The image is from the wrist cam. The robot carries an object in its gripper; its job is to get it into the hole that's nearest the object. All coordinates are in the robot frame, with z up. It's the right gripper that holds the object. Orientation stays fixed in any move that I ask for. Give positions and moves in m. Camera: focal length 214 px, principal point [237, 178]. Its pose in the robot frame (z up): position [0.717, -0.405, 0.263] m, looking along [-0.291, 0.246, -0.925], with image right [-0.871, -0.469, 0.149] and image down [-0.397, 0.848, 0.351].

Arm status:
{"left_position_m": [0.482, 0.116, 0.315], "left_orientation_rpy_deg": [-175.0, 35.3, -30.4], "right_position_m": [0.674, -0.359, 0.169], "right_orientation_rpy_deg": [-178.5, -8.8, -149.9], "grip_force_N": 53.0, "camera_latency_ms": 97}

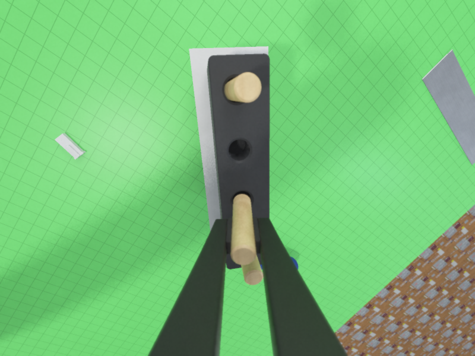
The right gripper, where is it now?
[0.674, -0.359, 0.169]
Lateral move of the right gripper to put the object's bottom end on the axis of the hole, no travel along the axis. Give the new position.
[0.674, -0.359, 0.169]
